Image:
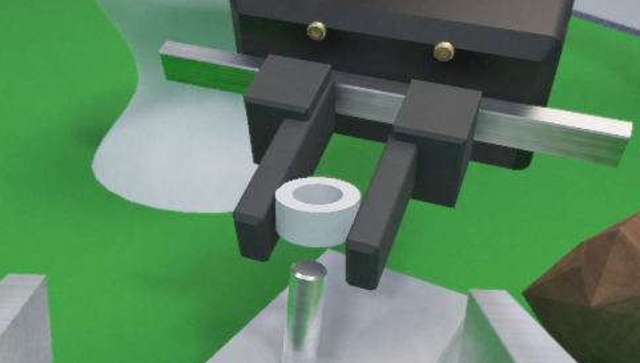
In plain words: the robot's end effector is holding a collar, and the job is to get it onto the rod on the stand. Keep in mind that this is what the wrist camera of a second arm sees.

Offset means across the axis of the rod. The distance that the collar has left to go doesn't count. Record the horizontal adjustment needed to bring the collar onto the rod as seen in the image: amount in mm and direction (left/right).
1 mm left
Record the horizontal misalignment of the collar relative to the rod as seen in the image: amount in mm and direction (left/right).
1 mm right
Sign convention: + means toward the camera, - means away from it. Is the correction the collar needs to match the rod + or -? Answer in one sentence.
The correction is +.
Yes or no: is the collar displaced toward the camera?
No
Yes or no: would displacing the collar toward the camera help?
Yes
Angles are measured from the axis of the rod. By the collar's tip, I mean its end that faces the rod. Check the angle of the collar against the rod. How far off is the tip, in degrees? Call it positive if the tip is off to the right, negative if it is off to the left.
+4°
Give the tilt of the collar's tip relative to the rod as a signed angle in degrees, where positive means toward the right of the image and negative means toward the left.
+4°
